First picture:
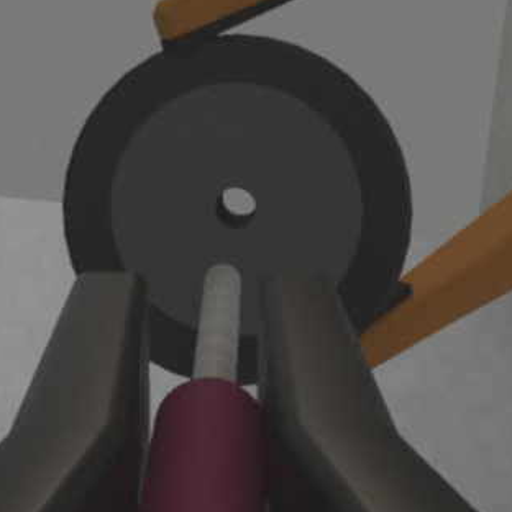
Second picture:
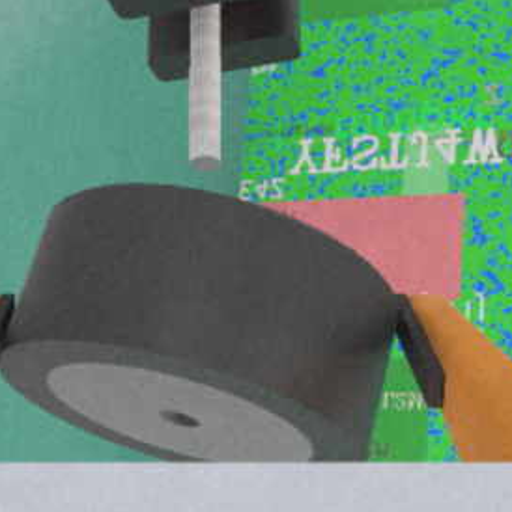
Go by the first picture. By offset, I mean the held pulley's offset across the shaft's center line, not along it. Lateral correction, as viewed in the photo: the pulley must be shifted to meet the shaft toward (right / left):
Left
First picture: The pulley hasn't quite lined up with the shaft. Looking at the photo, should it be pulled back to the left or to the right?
It should be pulled back to the left.
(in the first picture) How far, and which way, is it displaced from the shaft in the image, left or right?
0.9 mm right
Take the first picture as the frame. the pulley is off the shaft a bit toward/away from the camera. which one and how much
toward, 2.7 mm
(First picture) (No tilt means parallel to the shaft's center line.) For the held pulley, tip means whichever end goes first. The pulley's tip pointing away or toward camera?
toward
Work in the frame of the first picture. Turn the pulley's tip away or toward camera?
away
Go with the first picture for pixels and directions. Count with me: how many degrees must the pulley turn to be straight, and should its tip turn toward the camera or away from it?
16 degrees, away from the camera.
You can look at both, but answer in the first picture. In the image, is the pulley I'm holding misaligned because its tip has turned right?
No
